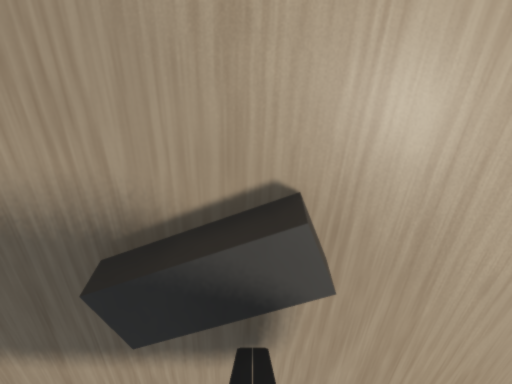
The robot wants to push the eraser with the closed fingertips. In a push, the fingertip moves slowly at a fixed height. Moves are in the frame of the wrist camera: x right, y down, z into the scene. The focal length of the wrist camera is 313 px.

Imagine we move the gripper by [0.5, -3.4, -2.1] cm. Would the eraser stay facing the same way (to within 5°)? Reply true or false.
false
